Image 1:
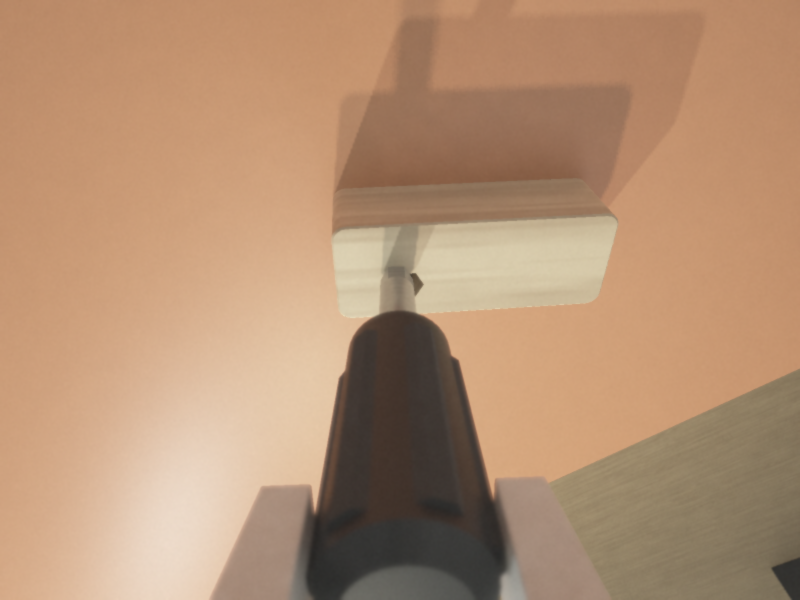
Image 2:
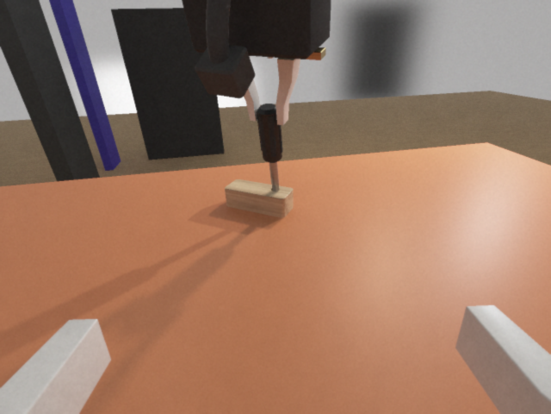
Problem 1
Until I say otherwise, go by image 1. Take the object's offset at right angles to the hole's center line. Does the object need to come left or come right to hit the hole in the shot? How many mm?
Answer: Right, 3 mm
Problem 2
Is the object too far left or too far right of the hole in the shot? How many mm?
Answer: Left, 3 mm
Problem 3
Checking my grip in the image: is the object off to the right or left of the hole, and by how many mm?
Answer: Left, 3 mm
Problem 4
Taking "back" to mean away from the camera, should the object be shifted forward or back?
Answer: back
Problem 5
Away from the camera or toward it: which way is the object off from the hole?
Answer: toward
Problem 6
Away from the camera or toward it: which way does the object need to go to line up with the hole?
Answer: away
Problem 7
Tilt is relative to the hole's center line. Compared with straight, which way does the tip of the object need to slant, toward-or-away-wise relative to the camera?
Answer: Toward the camera
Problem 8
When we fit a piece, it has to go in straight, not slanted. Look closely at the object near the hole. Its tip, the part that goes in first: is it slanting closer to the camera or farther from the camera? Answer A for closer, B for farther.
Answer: B
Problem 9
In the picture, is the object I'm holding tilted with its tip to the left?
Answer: No
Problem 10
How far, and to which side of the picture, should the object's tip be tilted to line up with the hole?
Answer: 2° to the left
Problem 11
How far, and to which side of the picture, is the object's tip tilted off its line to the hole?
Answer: 2° to the right
